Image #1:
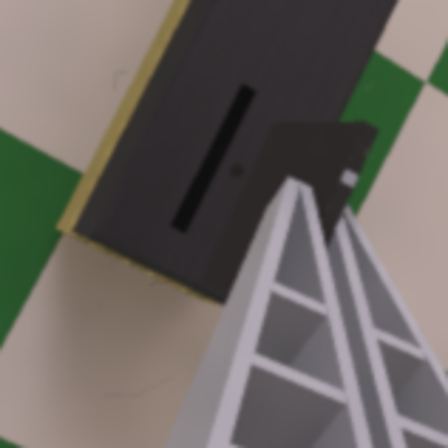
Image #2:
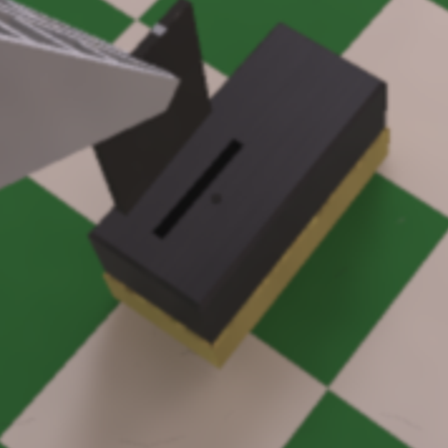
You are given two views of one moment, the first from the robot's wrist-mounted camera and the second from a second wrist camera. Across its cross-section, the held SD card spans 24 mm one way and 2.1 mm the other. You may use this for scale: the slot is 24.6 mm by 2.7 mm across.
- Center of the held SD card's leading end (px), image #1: (243, 205)
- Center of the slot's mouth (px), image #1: (213, 158)
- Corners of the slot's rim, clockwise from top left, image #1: (242, 82), (257, 91), (185, 234), (169, 226)
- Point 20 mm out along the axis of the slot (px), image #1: (251, 158)
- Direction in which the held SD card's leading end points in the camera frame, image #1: [-0.39, -0.07, 0.92]
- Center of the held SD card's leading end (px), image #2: (165, 160)
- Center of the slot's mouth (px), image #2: (198, 187)
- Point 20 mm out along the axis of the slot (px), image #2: (183, 133)
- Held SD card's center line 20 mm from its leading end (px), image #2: (148, 98)
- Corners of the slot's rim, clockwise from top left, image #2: (233, 138), (244, 144), (162, 240), (151, 232)
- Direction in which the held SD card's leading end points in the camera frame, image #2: [-0.03, 0.48, 0.88]
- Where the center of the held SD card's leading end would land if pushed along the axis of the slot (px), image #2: (183, 216)
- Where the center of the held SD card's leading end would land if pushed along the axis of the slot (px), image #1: (203, 199)
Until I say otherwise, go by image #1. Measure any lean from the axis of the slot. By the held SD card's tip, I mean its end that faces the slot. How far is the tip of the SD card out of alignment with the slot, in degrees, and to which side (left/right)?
2 degrees, left
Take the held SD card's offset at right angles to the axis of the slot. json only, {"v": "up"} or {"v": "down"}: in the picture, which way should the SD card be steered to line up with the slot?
{"v": "up"}
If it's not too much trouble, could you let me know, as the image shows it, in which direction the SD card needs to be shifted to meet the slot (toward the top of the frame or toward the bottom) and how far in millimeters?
Toward the top of the frame, 6.4 mm
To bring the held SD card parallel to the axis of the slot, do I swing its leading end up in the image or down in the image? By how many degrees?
1° down
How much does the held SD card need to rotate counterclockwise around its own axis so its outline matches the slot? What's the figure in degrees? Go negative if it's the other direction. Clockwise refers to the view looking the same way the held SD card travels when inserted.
-2
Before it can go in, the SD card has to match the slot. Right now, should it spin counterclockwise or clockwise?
clockwise
